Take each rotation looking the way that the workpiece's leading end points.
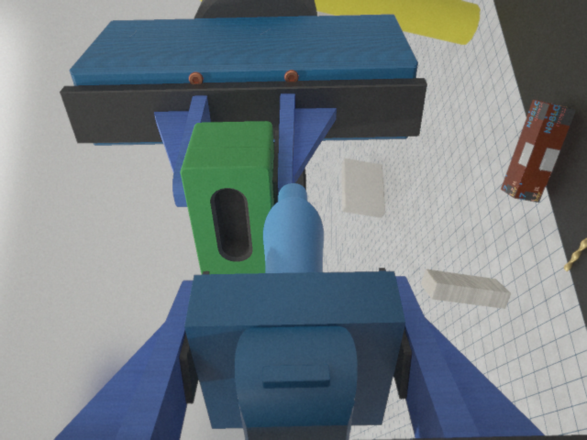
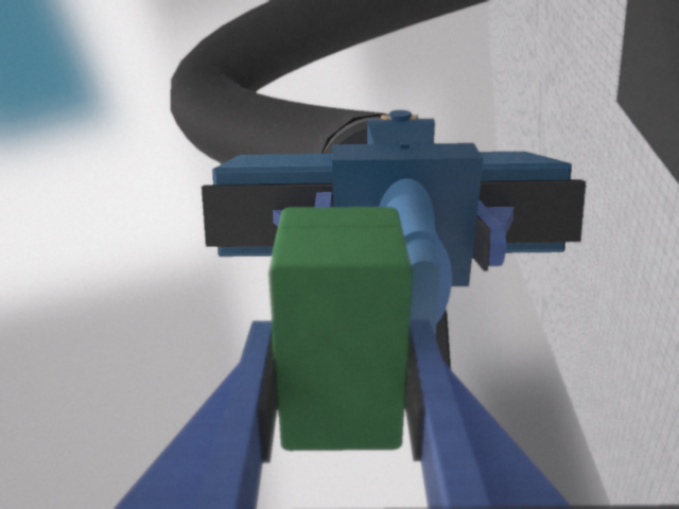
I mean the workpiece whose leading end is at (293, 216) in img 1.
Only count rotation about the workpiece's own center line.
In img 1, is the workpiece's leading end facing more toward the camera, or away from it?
away
